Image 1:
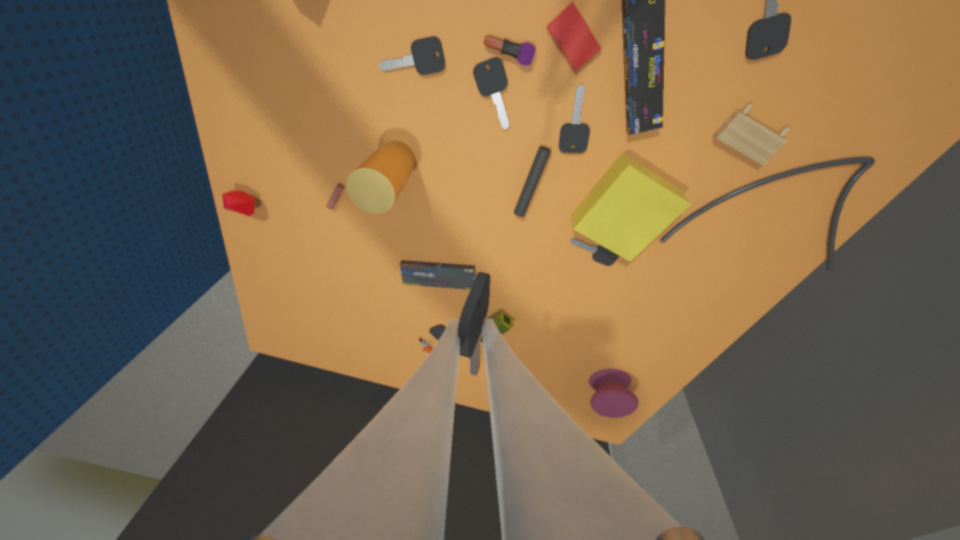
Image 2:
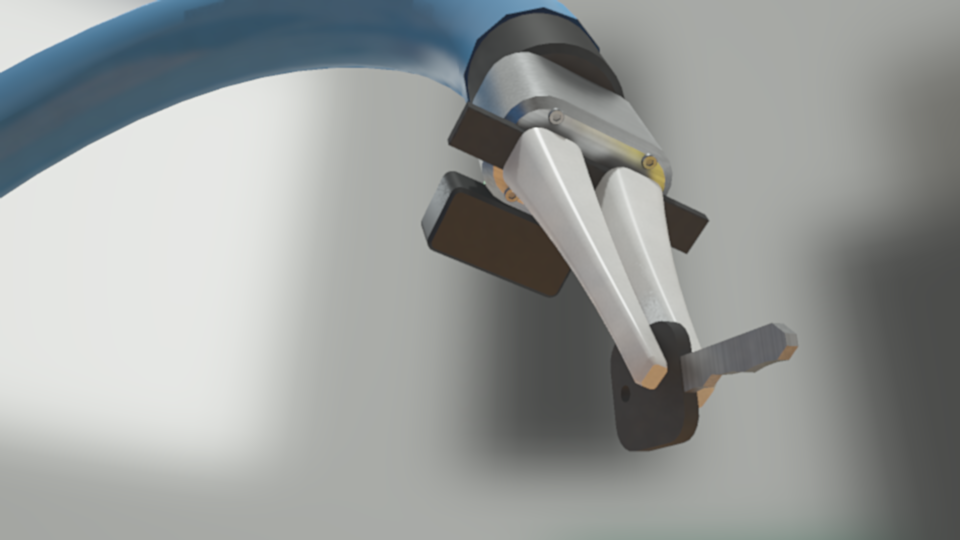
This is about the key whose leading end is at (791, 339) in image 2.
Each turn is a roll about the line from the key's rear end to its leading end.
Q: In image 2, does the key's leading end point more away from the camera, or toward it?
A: toward
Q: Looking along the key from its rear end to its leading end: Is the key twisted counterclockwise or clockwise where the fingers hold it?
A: clockwise
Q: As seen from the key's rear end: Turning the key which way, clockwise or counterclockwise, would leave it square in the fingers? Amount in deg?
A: counterclockwise, 18°
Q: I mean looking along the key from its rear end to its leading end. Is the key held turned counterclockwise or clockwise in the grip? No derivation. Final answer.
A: clockwise
